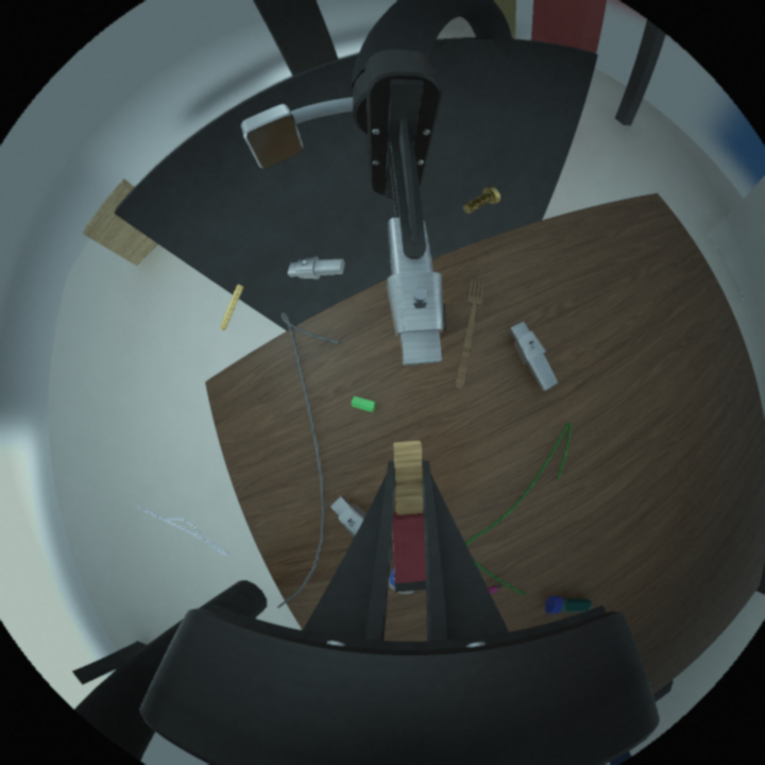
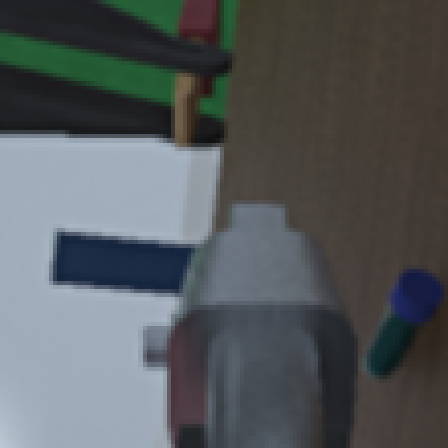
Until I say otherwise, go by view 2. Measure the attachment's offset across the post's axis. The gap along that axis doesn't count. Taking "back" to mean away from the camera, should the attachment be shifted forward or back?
forward
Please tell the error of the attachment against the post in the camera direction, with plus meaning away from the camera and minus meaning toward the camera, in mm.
+10.0 mm
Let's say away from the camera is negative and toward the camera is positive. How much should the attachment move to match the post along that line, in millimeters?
+10.0 mm
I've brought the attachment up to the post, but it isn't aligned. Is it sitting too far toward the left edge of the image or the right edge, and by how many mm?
The right edge, 17.9 mm
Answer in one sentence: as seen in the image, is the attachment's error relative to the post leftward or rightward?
Its error is rightward.
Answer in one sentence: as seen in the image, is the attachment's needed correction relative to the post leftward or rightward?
Its needed correction is leftward.
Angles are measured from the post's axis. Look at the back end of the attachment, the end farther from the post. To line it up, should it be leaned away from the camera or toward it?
Away
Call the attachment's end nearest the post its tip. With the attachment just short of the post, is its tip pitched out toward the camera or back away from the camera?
Back away from the camera
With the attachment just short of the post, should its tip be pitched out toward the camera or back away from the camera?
Out toward the camera
